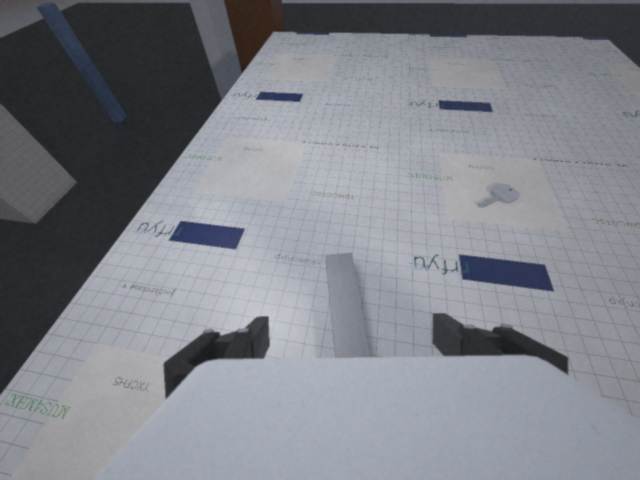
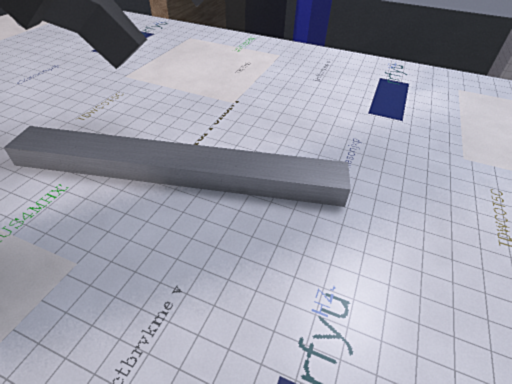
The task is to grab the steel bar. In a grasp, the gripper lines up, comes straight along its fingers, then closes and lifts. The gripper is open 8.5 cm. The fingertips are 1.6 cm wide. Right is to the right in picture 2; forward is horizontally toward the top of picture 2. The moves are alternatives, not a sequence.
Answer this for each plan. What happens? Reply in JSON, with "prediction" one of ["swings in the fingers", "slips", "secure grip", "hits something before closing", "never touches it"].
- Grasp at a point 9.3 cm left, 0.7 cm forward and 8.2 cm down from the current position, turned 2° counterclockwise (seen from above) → {"prediction": "swings in the fingers"}
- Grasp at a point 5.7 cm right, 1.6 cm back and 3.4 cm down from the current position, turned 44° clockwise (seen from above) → {"prediction": "never touches it"}
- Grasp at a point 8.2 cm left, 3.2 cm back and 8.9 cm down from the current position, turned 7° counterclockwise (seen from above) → {"prediction": "hits something before closing"}
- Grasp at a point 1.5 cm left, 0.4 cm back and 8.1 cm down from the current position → {"prediction": "secure grip"}
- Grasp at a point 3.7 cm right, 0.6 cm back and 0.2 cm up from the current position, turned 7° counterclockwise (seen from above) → {"prediction": "never touches it"}
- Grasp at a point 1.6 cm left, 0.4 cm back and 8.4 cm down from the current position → {"prediction": "secure grip"}
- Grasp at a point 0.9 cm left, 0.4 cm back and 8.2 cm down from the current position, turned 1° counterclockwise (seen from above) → {"prediction": "secure grip"}
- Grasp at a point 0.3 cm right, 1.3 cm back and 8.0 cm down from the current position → {"prediction": "secure grip"}
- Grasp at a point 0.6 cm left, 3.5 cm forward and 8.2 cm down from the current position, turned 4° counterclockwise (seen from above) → {"prediction": "hits something before closing"}
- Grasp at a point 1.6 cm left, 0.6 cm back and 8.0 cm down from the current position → {"prediction": "secure grip"}
